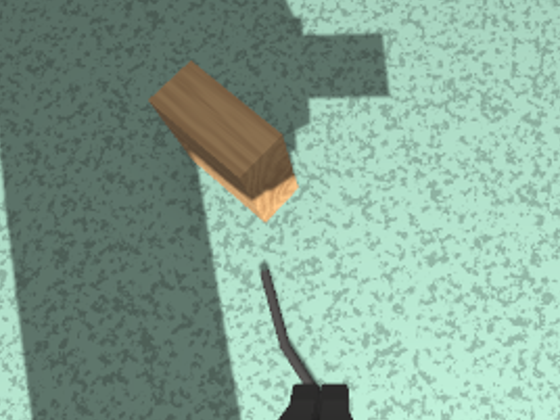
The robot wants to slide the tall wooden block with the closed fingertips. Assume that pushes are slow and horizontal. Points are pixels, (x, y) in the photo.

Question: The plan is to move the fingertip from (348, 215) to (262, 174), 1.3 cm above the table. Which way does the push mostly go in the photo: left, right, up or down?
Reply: left

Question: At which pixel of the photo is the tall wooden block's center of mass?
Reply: (231, 148)

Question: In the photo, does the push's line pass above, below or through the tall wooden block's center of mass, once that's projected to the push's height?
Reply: Through it

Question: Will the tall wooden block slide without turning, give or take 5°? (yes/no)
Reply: yes
